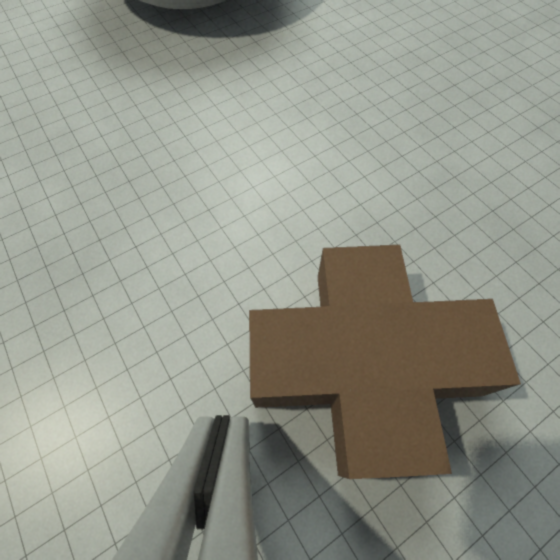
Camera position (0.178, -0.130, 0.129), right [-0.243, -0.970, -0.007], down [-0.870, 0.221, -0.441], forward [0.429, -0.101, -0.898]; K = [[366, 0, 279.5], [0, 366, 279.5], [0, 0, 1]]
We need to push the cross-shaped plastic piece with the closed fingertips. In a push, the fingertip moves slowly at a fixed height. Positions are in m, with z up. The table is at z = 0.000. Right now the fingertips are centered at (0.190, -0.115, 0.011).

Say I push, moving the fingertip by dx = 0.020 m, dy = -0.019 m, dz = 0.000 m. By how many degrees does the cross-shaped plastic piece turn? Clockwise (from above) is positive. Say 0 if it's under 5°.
22

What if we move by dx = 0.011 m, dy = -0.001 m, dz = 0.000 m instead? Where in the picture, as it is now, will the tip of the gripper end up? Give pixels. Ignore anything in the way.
(221, 392)
